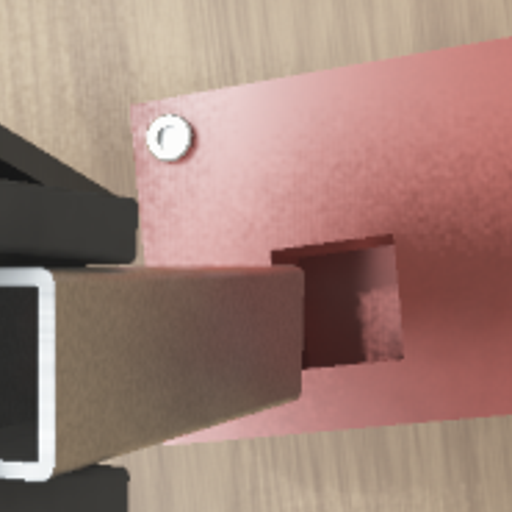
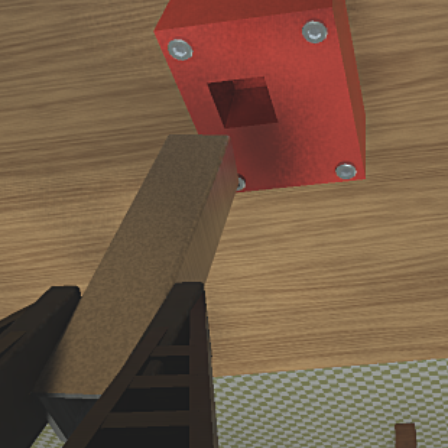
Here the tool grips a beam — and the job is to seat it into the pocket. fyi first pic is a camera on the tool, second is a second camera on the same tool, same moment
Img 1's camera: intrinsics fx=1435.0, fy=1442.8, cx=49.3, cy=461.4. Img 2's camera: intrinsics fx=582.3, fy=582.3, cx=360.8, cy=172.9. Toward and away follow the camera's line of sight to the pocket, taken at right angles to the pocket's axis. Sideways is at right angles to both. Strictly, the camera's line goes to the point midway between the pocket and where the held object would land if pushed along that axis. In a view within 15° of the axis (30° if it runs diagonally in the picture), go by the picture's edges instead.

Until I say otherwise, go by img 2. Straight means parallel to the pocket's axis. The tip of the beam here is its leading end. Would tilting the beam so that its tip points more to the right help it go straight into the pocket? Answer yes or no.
no

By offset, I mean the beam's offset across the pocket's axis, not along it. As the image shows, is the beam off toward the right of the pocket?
No

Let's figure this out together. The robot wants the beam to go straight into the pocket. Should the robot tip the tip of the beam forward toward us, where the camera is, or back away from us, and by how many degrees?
Forward toward us, 3 degrees.

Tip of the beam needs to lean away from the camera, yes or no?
No

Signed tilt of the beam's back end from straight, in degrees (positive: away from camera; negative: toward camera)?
-3°

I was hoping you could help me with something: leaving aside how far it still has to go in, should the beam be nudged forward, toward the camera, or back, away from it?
back

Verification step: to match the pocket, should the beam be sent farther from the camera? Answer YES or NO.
YES

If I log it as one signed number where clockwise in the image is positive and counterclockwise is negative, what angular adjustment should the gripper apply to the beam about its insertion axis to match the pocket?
-8°

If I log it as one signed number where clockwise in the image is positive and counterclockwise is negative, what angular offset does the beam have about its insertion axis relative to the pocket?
8°
